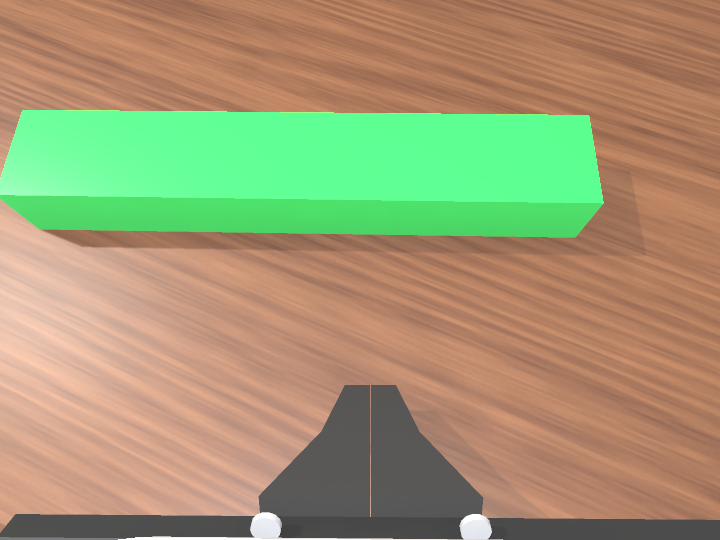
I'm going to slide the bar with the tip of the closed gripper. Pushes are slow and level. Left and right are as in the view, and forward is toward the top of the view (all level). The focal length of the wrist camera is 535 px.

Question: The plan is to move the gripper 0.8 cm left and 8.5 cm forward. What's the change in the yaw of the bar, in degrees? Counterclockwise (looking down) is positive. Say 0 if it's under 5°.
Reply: 22
